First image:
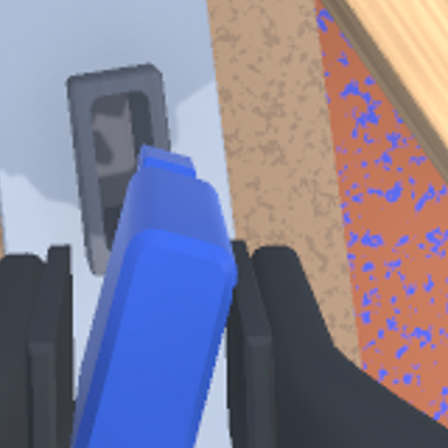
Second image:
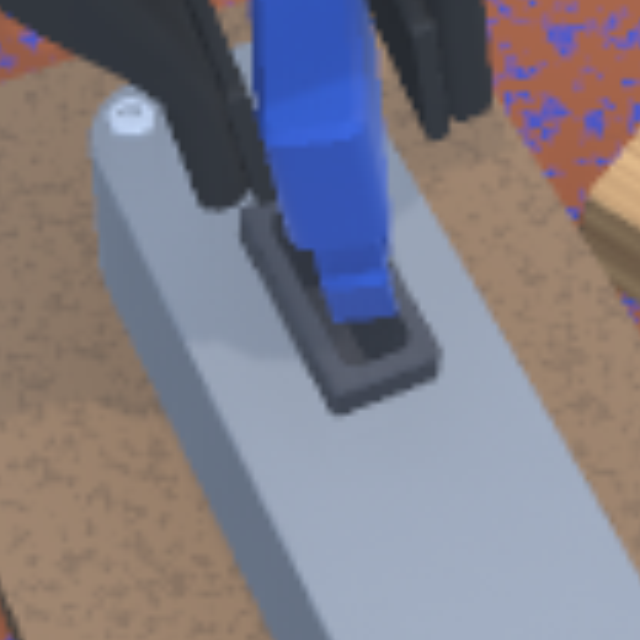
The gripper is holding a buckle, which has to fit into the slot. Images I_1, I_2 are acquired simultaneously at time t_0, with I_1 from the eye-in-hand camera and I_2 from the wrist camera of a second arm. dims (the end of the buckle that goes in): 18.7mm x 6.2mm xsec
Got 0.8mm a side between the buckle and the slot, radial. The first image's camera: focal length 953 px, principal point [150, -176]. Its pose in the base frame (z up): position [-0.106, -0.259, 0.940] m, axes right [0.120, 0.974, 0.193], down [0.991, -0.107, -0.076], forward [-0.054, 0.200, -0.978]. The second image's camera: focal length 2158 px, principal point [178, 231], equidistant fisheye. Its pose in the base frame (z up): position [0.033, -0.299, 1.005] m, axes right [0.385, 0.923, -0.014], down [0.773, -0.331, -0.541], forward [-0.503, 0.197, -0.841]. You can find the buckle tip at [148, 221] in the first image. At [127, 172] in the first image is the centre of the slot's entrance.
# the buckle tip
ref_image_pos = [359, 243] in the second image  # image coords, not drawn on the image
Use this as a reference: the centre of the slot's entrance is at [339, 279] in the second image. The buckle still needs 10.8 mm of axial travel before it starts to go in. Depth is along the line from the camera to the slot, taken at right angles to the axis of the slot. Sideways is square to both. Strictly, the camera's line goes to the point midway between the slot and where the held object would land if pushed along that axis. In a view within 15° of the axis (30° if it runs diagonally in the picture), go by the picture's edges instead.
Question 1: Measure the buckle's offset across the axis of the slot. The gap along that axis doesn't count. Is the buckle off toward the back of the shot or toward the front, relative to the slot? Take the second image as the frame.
Toward the front

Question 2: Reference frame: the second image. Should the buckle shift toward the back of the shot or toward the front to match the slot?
Toward the back

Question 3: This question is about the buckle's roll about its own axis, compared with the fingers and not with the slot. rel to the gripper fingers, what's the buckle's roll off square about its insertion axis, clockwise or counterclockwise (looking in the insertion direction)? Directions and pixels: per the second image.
clockwise

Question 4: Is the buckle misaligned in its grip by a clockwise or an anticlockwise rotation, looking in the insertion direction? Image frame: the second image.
Clockwise

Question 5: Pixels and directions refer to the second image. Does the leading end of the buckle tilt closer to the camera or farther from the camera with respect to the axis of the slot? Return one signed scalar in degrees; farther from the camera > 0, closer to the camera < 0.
4

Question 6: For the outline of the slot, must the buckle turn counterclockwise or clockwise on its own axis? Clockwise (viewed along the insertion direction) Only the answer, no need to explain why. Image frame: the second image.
counterclockwise

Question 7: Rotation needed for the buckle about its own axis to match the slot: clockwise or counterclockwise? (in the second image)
counterclockwise

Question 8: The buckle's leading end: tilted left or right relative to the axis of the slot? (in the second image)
right

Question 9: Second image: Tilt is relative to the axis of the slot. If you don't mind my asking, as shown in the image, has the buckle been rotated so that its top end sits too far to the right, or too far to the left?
Its top end sits 10° too far to the left.
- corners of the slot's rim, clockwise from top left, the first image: [88, 98], [147, 88], [166, 245], [107, 257]
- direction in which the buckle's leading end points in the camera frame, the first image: [-0.01, 0.08, 1.00]
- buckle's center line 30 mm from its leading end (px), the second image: [317, 77]
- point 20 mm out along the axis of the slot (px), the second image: [349, 170]
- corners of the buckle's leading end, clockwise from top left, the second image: [324, 174], [385, 167], [396, 315], [332, 322]
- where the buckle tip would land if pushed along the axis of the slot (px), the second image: [353, 299]
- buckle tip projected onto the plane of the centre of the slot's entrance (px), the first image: [132, 193]
